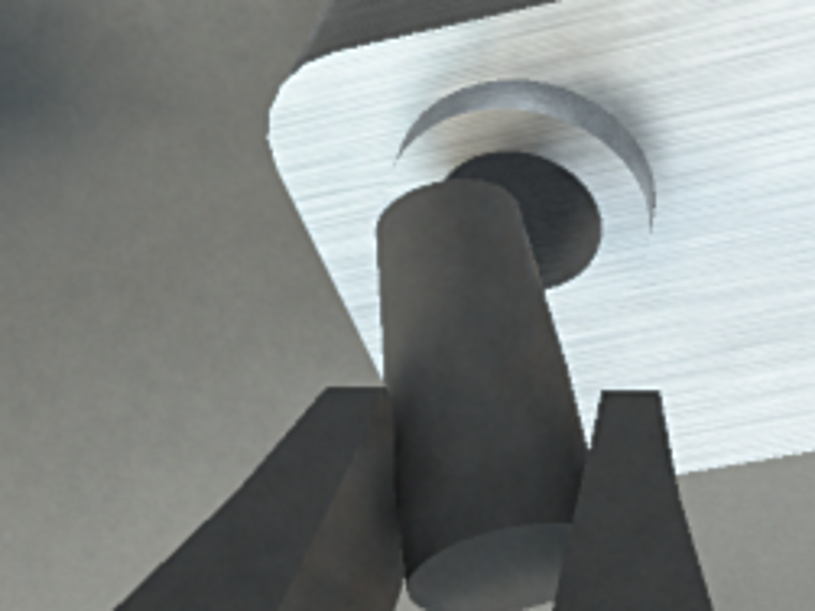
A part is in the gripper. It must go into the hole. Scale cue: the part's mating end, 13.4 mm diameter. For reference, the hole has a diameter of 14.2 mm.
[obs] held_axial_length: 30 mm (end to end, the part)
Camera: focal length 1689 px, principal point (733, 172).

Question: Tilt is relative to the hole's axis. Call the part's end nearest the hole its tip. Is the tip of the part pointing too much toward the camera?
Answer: Yes

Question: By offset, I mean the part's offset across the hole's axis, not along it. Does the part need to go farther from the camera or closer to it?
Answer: Farther from the camera, by 2.6 mm.

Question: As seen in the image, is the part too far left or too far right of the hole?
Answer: Too far left

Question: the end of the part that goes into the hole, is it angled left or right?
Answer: left

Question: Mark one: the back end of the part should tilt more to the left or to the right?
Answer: left
